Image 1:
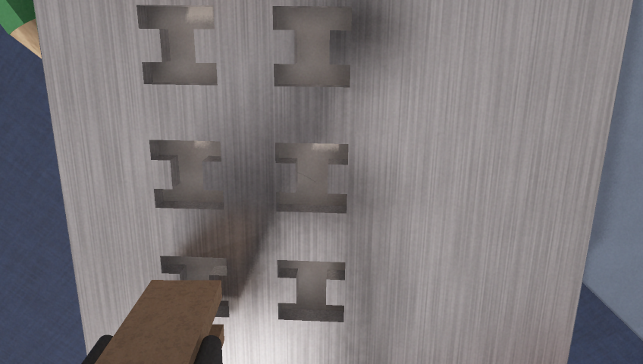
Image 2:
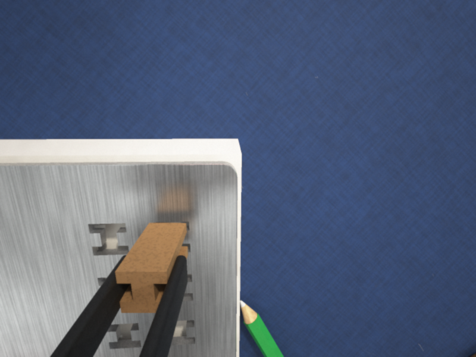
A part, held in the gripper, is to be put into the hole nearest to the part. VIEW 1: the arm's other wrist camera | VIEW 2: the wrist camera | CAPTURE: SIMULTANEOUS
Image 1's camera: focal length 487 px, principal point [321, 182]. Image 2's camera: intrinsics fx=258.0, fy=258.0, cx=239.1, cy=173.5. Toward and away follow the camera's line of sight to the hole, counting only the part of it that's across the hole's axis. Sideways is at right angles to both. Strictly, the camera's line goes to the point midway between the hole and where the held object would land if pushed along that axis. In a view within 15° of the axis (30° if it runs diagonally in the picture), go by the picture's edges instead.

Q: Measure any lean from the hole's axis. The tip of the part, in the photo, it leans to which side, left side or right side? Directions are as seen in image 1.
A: left
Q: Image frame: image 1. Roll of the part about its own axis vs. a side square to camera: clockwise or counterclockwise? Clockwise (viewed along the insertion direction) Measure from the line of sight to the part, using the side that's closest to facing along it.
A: counterclockwise
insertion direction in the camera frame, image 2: [-0.08, -0.29, 0.96]
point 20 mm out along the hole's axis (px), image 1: [168, 330]
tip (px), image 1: [188, 310]
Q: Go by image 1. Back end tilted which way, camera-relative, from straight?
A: Toward the camera.
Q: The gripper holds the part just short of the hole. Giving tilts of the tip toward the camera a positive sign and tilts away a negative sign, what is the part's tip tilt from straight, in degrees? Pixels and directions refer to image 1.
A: -2°
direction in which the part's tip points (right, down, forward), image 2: [-0.01, -0.29, 0.96]
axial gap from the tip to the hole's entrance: 6.6 mm
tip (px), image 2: [169, 239]
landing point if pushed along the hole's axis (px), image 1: [196, 297]
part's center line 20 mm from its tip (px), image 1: [165, 360]
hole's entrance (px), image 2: [172, 237]
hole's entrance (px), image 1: [195, 287]
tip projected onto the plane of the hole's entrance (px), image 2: [171, 232]
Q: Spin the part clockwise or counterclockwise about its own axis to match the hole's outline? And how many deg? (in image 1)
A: 0 deg
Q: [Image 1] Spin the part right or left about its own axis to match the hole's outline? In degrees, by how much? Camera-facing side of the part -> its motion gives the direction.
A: 0 deg
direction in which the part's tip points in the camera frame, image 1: [-0.01, -0.29, 0.96]
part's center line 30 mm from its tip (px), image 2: [148, 282]
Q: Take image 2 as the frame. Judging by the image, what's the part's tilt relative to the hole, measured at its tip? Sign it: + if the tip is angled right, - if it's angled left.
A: 4°
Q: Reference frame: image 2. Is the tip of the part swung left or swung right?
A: It's swung right.
